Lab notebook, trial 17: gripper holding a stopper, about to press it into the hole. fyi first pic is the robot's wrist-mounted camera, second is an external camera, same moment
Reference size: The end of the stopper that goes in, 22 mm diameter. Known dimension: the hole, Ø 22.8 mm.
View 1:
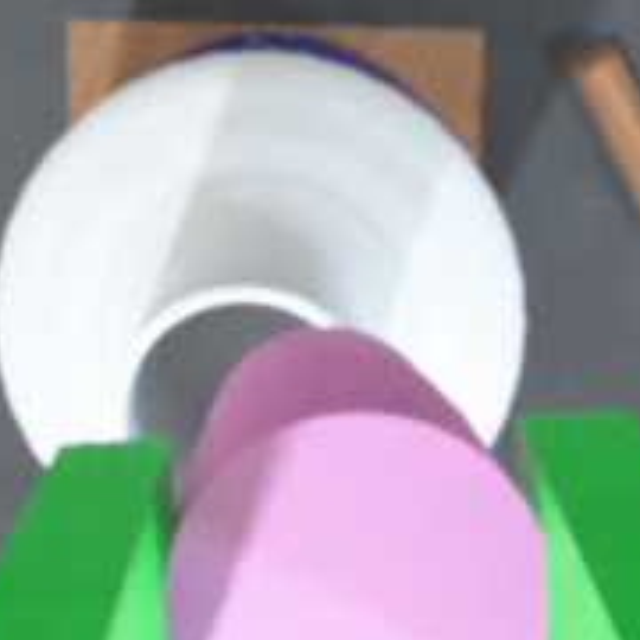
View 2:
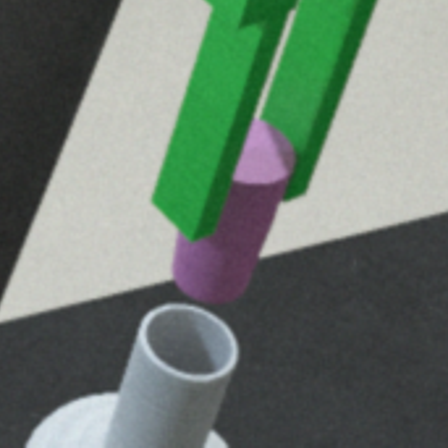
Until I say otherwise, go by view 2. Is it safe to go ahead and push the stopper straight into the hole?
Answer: Not yet. Swing the stopper's back end 2° to the right, pivoting on its leading end. Move the stopper 1 mm to the right and 9 mm further from the camera. Then slide it straight in.
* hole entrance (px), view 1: (245, 421)
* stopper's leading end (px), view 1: (326, 441)
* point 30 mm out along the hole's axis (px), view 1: (233, 498)
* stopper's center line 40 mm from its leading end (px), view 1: (357, 595)
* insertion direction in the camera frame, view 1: [-0.06, -0.26, 0.96]
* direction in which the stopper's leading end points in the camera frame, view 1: [-0.10, -0.28, 0.96]
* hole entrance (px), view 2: (189, 341)
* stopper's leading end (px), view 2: (209, 275)
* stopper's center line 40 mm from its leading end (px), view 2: (244, 153)
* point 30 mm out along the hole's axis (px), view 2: (218, 257)
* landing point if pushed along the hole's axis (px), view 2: (178, 364)
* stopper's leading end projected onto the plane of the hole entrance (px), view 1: (325, 368)
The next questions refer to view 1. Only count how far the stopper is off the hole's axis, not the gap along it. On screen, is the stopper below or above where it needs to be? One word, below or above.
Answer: above
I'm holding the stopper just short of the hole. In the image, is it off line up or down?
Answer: up
